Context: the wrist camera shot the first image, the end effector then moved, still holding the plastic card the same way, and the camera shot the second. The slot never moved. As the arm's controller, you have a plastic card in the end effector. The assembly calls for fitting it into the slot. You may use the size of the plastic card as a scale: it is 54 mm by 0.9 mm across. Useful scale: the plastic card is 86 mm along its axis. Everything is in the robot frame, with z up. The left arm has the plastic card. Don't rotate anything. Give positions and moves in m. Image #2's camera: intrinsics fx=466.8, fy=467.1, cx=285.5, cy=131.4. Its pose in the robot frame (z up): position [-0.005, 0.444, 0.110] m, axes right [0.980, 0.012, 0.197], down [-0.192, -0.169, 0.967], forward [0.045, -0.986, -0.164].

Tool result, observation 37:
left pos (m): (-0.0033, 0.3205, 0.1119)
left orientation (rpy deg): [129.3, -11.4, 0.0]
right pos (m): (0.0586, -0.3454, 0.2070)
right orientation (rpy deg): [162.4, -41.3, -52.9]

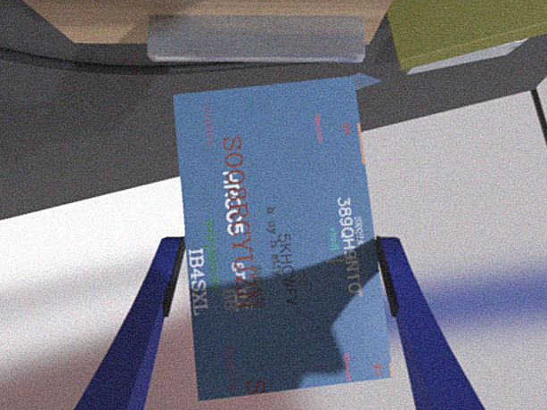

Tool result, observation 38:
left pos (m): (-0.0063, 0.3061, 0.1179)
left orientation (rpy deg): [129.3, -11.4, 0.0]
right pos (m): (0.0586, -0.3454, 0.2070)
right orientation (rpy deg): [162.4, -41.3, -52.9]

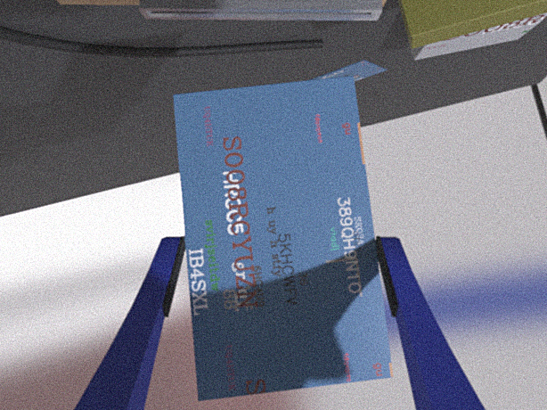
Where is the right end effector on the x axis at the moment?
0.0586 m

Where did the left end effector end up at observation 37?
(-0.0033, 0.3205, 0.1119)
